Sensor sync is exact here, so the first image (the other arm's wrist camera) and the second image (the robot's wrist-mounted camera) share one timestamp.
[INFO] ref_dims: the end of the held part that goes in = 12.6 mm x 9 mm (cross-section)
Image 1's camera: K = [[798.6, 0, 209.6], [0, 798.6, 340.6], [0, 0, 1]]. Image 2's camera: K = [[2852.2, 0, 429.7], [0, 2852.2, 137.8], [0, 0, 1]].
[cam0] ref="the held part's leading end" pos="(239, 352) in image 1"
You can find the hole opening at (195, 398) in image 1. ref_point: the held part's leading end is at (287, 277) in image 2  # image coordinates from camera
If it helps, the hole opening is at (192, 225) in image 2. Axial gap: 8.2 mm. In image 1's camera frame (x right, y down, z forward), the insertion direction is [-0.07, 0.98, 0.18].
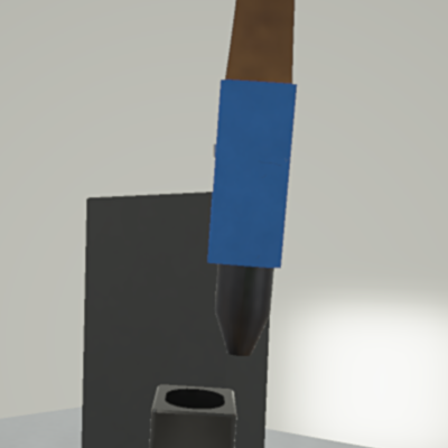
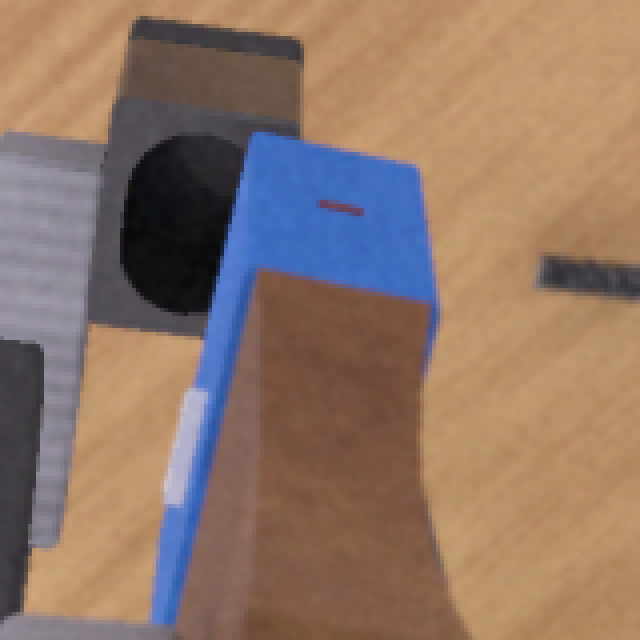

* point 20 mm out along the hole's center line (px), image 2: (180, 323)

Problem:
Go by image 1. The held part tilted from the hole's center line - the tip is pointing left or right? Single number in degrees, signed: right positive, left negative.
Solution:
0
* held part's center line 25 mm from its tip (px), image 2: (287, 416)
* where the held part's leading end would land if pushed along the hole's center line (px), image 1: (235, 401)
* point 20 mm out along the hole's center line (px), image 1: (202, 278)
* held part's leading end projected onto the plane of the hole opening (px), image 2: (288, 238)

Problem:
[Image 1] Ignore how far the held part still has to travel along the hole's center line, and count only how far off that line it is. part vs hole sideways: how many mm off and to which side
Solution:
6.8 mm, right
